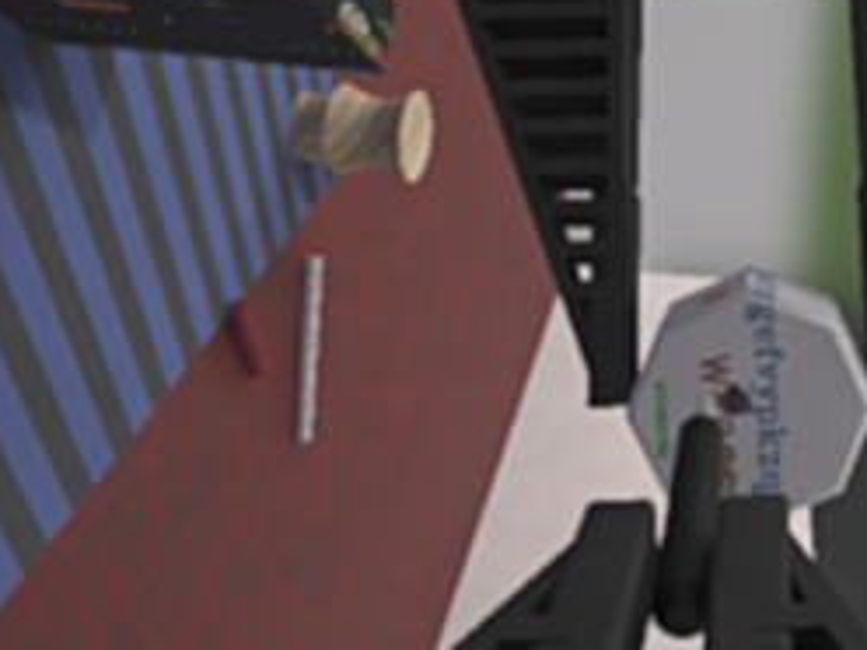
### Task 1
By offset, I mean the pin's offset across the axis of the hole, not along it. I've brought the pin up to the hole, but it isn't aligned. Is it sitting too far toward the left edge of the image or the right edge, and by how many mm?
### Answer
The left edge, 5 mm

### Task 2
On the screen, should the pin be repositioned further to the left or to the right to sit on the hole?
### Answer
It should be repositioned further to the right.

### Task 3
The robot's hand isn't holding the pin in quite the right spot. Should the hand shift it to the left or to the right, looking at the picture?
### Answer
It should shift it to the right.

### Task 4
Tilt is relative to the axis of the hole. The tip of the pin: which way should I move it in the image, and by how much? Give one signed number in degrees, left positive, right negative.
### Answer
-3°

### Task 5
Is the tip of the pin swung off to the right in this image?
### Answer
No.

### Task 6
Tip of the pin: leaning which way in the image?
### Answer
Left

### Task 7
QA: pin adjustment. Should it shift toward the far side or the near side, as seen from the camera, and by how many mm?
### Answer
Far side, 1 mm

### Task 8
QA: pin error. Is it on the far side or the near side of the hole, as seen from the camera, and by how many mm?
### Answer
Near side, 1 mm

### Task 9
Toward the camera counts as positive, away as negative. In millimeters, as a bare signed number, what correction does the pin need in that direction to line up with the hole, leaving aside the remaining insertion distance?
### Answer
-1
